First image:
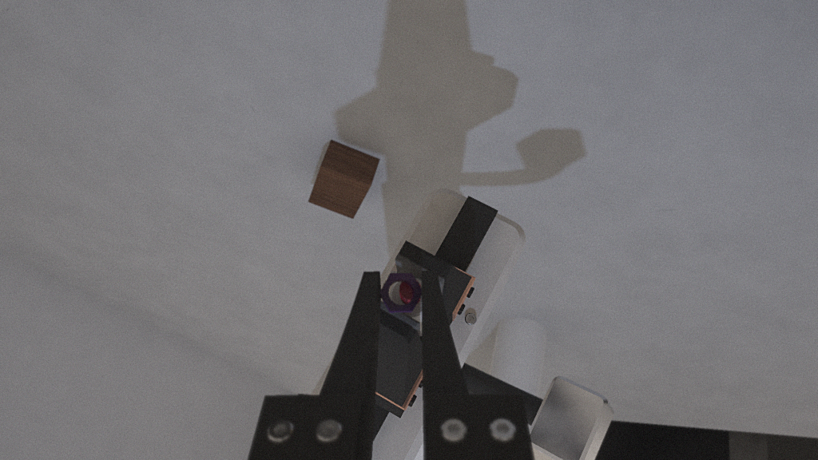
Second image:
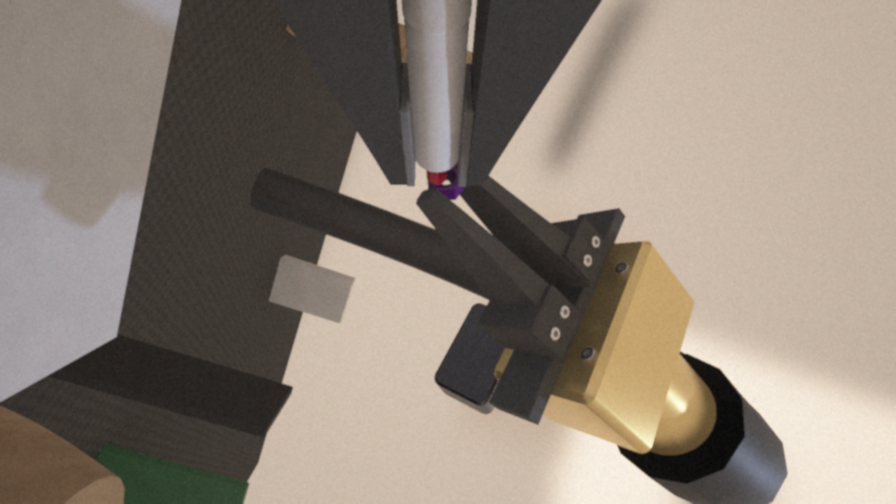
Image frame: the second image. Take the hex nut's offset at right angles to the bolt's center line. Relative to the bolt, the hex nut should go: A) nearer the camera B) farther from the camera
A
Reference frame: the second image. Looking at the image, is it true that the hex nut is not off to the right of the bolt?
No
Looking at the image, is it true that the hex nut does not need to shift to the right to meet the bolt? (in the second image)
Yes
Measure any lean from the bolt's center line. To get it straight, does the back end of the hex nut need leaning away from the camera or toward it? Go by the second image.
Away from the camera
